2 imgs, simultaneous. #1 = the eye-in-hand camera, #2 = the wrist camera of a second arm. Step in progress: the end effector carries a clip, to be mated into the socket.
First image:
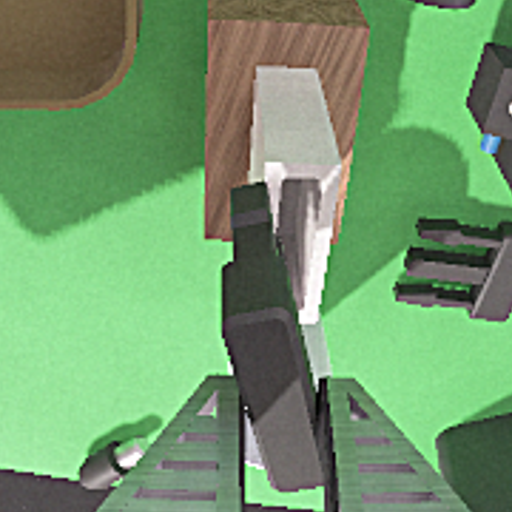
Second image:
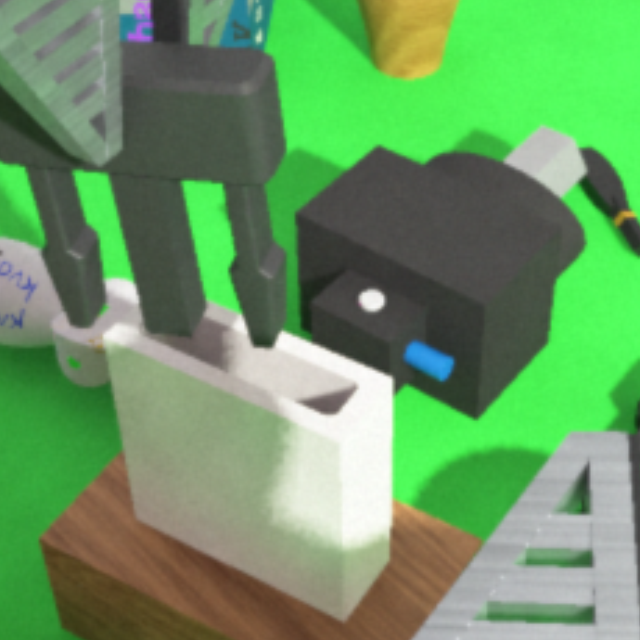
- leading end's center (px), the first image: (266, 253)
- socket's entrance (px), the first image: (293, 249)
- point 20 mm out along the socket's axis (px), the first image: (301, 319)
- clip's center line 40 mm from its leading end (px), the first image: (280, 409)
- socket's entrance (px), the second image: (246, 357)
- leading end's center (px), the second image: (177, 322)
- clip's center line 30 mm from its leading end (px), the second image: (136, 137)
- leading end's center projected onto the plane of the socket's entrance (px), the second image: (183, 369)
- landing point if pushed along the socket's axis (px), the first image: (263, 223)

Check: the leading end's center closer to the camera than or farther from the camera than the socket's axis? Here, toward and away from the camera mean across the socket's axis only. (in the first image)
closer

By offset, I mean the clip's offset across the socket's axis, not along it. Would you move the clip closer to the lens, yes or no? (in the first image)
No

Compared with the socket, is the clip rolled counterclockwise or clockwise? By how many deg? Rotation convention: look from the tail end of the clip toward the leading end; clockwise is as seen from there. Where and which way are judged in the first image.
counterclockwise, 17°

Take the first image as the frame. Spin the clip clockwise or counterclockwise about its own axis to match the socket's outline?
clockwise

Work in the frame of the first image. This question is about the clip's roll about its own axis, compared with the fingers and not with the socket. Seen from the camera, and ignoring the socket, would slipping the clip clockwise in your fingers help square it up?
Yes

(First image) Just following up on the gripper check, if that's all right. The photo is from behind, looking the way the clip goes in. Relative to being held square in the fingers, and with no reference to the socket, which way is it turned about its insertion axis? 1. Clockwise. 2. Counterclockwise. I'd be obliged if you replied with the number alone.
2

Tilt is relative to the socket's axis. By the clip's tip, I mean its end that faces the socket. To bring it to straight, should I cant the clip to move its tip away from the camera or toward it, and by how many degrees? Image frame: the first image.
Tip toward the camera, 5°

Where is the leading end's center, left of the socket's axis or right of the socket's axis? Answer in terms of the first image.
left

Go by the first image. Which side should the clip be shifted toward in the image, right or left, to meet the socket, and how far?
Right, 5 mm

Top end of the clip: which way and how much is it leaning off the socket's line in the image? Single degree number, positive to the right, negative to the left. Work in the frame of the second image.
-4°

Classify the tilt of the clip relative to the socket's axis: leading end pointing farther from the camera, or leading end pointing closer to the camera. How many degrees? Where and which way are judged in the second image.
closer, 4°

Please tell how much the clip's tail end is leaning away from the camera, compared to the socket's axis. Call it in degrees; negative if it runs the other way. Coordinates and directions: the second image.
+4
